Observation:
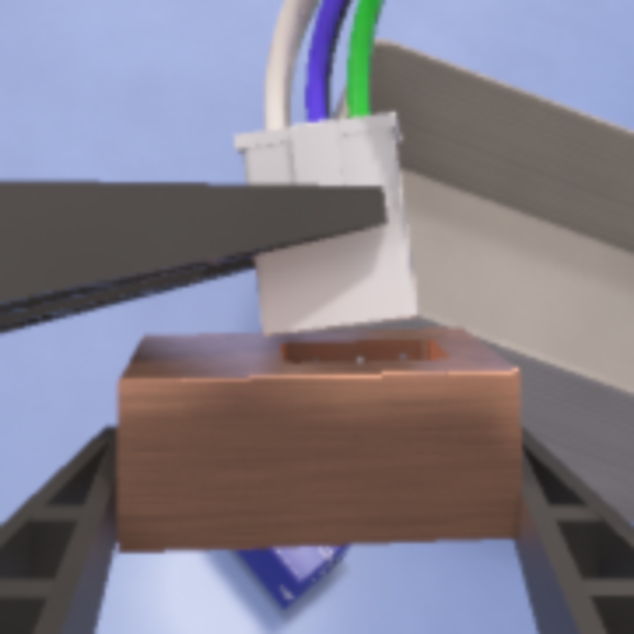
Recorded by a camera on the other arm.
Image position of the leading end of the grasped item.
[344, 326]
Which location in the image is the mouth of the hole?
[362, 350]
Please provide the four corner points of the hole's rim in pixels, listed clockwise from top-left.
[278, 342], [431, 338], [453, 359], [283, 363]
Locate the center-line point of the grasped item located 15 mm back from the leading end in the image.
[330, 219]
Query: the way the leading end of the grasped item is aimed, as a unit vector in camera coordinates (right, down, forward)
[0.12, 0.97, -0.19]
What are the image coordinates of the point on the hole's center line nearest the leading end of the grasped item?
[361, 333]
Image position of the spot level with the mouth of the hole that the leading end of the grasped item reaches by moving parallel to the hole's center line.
[344, 343]
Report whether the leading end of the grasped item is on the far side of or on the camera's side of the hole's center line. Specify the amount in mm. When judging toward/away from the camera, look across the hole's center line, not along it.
Unclear from this view: somewhere between 2 mm to the camera's side and 9 mm to the far side. I'd look again from closer, or from another side.
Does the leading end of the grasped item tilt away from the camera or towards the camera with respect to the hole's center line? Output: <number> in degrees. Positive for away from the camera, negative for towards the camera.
-9.1
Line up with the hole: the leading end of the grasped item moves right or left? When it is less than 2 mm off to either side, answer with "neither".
right
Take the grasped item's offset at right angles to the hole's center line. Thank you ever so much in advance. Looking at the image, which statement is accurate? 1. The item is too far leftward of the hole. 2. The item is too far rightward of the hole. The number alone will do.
1
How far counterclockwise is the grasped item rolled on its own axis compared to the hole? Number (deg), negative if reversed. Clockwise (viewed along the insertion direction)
-10.5
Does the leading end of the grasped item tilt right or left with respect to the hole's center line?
right
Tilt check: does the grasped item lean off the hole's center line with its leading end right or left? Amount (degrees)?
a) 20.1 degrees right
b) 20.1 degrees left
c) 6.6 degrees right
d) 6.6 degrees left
c
